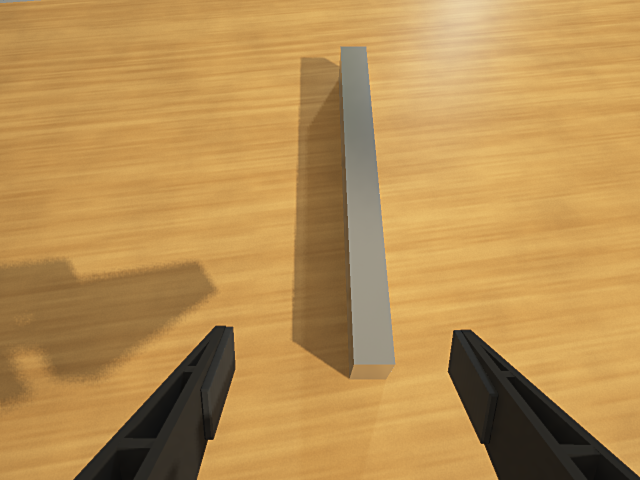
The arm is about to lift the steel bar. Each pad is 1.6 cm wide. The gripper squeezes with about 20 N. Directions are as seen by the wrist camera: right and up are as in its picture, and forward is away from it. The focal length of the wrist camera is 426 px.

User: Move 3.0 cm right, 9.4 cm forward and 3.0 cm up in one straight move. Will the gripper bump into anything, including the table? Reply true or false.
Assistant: false
